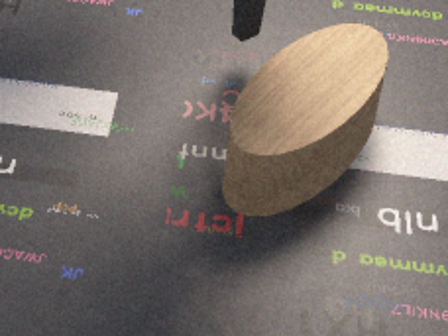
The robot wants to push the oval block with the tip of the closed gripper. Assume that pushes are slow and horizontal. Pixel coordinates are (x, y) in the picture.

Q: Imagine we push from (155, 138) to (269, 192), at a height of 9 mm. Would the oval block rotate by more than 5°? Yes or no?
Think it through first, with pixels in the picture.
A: In the picture, it goes mostly right.
The center of mass is at (307, 114). Projected to the push's height, it's at (304, 129).
The push's line passes below the center of mass.
Pushing right, below the center of mass, turns it counterclockwise.
Answer: Yes
